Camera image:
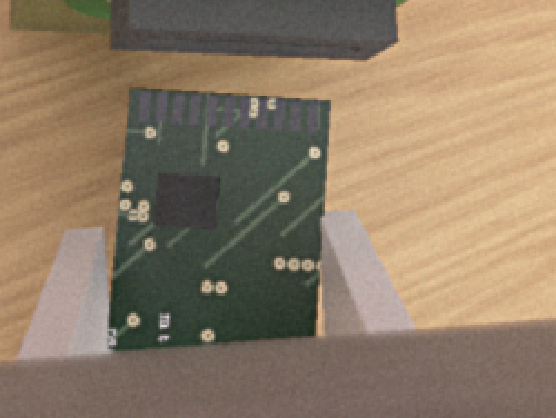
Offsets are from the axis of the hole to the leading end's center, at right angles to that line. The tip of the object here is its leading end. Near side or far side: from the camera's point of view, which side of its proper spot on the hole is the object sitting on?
Far side
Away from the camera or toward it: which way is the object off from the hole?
away
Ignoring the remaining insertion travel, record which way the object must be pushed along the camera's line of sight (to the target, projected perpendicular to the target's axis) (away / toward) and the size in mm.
Toward, 9.1 mm
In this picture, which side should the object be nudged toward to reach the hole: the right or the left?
It should be nudged toward the right.
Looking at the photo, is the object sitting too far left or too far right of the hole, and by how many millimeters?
Too far left, 3.2 mm
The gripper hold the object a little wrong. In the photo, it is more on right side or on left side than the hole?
Left side
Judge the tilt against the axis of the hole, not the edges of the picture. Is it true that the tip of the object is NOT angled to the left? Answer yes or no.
yes
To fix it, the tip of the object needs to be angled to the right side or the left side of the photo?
It needs to be angled to the left side.
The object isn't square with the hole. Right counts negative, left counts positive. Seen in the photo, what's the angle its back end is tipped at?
6.9°
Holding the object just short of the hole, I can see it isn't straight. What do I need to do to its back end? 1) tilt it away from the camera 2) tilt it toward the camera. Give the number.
2
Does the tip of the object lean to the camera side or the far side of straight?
It leans to the camera side, by 4.3°.
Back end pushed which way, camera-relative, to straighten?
Toward the camera.
